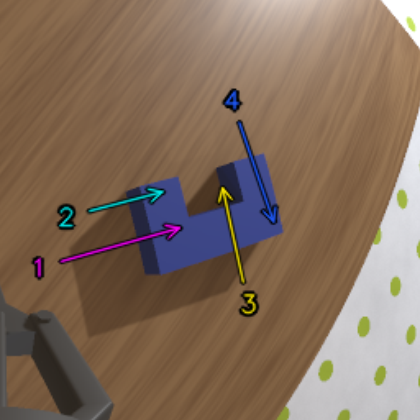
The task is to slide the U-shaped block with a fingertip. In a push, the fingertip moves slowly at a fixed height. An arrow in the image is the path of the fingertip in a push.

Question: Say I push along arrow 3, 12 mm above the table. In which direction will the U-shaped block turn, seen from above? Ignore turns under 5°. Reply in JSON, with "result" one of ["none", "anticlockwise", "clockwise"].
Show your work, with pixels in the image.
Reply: The push goes from (243, 282) to (222, 188).
In the image, it goes mostly up.
The center of mass is at (209, 218).
The push's line passes right of the center of mass.
Pushing up, right of the center of mass, turns it counterclockwise.
Answer: {"result": "anticlockwise"}
